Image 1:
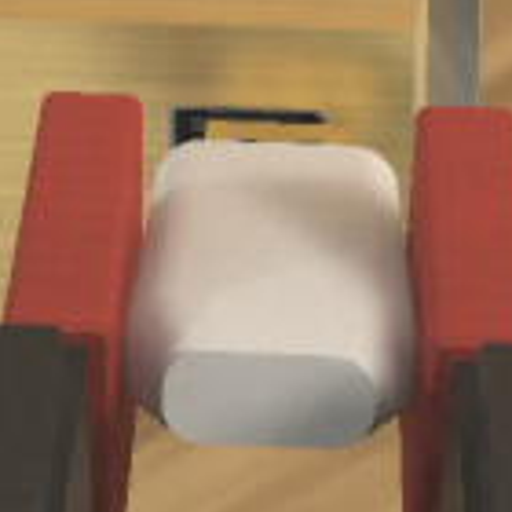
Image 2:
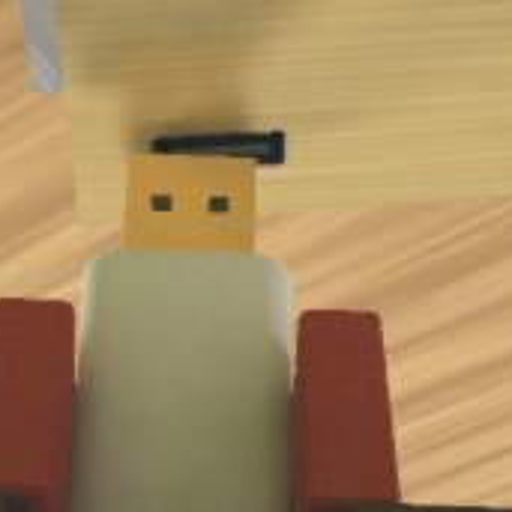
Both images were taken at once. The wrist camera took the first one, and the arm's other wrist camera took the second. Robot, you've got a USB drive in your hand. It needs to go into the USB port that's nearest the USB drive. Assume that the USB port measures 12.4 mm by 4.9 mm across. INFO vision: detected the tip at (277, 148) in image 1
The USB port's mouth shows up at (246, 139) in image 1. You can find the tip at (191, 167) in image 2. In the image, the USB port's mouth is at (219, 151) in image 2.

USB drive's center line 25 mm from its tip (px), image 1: (273, 253)
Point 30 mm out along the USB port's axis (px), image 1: (194, 298)
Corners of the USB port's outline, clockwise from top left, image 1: (172, 109), (320, 114), (320, 168), (174, 163)
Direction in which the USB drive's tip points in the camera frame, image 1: [0.02, -0.20, 0.98]
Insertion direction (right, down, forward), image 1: [0.12, -0.28, 0.95]
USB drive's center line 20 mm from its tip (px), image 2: (185, 351)
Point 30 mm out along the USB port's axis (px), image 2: (248, 418)
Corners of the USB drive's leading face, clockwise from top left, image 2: (128, 151), (256, 155), (253, 182), (128, 178)
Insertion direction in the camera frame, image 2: [-0.06, -0.76, 0.64]
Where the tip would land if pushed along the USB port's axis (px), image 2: (190, 153)
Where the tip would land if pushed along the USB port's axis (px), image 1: (279, 140)
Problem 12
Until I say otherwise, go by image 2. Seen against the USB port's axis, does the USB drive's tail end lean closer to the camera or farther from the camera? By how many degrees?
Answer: 5° farther
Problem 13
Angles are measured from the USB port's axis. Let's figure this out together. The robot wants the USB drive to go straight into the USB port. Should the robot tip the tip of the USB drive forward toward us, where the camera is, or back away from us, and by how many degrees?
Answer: Back away from us, 5 degrees.
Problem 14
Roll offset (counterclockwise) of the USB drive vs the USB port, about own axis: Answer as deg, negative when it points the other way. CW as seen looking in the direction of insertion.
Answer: -2
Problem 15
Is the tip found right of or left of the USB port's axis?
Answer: Left
